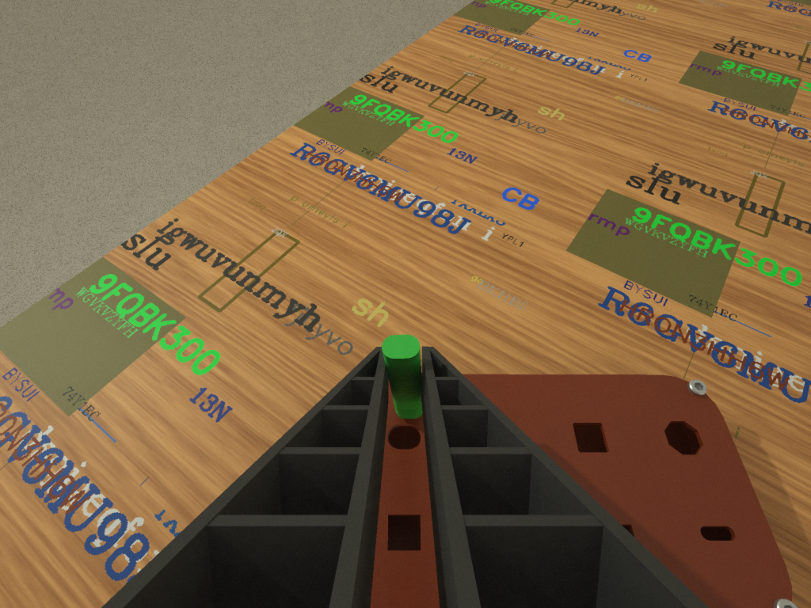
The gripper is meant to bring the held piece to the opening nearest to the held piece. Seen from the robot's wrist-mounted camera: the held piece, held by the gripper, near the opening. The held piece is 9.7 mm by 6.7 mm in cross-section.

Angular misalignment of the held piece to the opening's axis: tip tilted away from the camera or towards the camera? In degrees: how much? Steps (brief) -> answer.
If it were straight, the held piece would be seen about 22° from end-on
It's seen about 19° from end-on
Its top leans 22 - 19 = 3° towards the camera, so its tip points away from the camera
Final answer: away, 3 degrees

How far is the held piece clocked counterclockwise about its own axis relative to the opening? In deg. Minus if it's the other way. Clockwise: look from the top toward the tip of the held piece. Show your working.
Across its tip, its midline runs from (395, 409) to (423, 409)
Matched to the opening, that would run from (395, 409) to (423, 409)
So it's rolled about 0°
Final answer: 0

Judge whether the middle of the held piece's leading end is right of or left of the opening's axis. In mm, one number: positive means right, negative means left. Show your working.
Tip at (409, 409), opening at (404, 436)
Gap along the axis ≈ 2.5 mm
Pushed straight in, it lands at (409, 412)
Its miss has a component of 4.7 px right
Scale that way ≈ 2.91 px/mm
Offset = 4.7 / 2.91 = 1.6 mm
Final answer: 1.6

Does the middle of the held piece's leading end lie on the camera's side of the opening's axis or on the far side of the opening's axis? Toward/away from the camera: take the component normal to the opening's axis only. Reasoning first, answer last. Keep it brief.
Tip at (409, 409), opening at (404, 436)
Gap along the axis ≈ 2.5 mm
Pushed straight in, it lands at (409, 412)
Its miss has a component of 24.7 px away from the camera
Scale that way ≈ 2.82 px/mm
Offset = 24.7 / 2.82 = 8.8 mm
Final answer: far side

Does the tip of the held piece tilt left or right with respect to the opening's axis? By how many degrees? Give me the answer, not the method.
right, 3 degrees

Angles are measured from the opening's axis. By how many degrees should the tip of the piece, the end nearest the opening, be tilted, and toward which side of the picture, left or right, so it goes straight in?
3° to the left
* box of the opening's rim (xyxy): [388, 425, 420, 448]
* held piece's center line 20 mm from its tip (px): (406, 387)
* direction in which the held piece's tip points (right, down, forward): [0.05, 0.52, 0.85]
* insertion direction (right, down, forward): [0.00, 0.58, 0.82]
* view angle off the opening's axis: 19 degrees
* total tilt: 5 degrees
